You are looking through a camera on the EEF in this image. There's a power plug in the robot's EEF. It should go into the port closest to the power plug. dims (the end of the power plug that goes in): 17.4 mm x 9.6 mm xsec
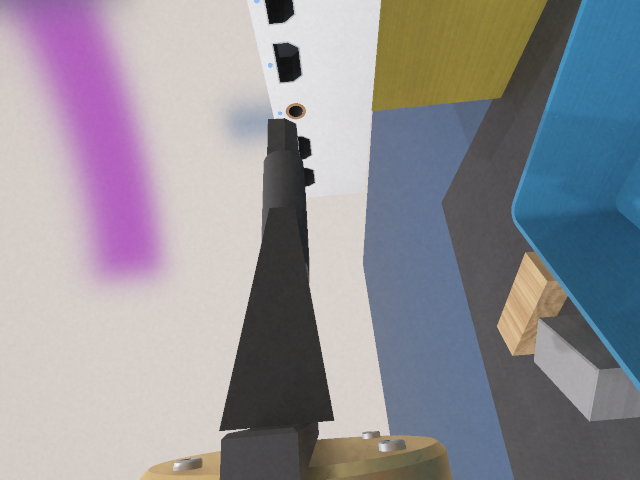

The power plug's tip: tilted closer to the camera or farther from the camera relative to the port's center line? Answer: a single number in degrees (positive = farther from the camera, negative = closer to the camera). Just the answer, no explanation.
4
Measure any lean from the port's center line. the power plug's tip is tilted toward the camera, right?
no
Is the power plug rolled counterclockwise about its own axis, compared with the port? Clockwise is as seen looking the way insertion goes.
No
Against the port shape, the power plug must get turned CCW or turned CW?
CCW
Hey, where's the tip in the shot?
(284, 137)
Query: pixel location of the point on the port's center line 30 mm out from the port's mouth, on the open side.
(291, 113)
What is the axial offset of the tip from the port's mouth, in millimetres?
42.0
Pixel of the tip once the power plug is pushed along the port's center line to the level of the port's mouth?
(281, 63)
